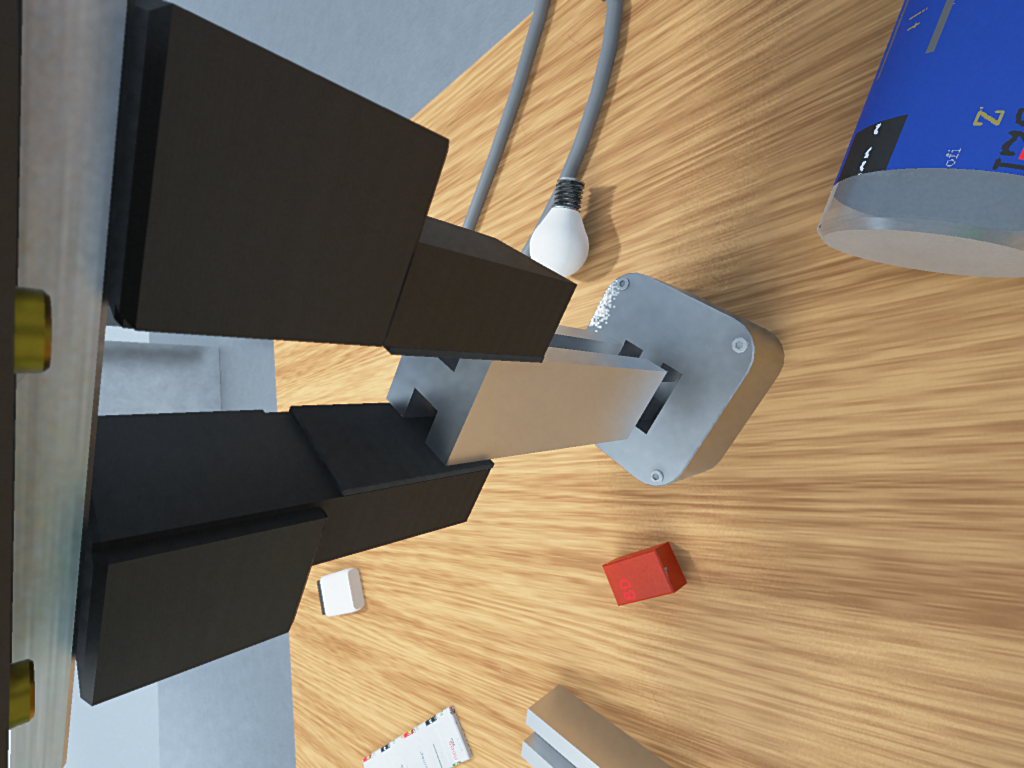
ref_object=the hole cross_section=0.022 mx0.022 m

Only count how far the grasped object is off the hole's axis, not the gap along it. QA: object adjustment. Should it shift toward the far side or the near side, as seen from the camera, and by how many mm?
Far side, 4.1 mm
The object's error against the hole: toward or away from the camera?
Toward
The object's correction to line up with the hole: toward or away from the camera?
Away
